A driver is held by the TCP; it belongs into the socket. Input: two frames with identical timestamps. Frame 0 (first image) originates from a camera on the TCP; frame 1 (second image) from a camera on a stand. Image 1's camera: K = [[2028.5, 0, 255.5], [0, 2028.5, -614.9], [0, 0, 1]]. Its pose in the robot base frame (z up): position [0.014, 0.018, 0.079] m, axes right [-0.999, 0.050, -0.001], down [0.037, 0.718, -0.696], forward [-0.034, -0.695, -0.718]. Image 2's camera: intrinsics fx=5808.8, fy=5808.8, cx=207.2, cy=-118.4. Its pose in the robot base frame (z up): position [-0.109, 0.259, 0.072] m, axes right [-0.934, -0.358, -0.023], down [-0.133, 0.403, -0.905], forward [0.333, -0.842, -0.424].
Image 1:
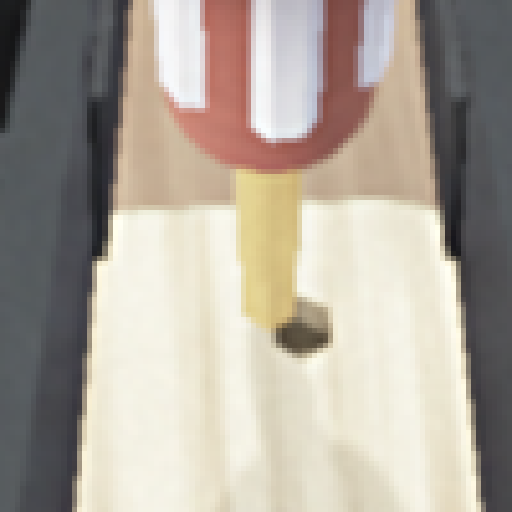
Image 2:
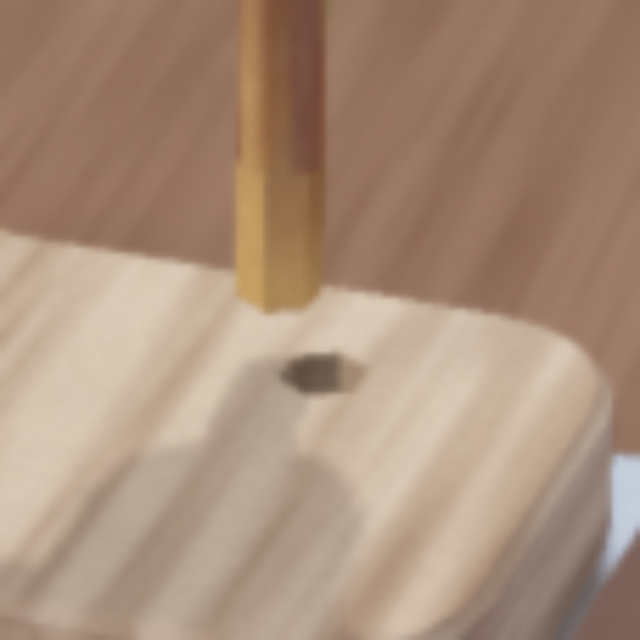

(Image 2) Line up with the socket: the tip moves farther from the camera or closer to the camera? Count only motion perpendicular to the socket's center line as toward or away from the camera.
Closer
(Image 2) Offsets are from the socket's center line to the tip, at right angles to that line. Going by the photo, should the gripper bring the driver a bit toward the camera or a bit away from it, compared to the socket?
A bit toward the camera, 1.9 mm.
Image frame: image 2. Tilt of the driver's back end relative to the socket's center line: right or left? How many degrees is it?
Right, 1 deg
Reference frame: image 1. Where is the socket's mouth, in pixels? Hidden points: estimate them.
(302, 327)
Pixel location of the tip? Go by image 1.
(267, 301)
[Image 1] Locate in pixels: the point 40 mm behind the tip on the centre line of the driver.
(269, 79)
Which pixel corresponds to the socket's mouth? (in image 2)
(323, 373)
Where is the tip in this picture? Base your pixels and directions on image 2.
(279, 298)
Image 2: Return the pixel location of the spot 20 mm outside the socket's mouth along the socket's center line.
(318, 100)
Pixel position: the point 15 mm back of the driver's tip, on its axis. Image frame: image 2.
(281, 87)
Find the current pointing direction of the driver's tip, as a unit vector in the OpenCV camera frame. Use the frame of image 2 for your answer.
[0.00, 0.93, 0.37]
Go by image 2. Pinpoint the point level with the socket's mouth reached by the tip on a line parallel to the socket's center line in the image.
(281, 359)
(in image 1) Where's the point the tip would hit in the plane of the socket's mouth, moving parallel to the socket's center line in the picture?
(267, 320)
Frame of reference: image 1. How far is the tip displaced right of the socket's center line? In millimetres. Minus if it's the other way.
-3.3
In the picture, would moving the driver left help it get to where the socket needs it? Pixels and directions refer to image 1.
No
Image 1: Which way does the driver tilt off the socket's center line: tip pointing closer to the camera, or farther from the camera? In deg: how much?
Closer, 4 deg
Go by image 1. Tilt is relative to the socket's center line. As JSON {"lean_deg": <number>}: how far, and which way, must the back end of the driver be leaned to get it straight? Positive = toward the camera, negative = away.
{"lean_deg": 4}
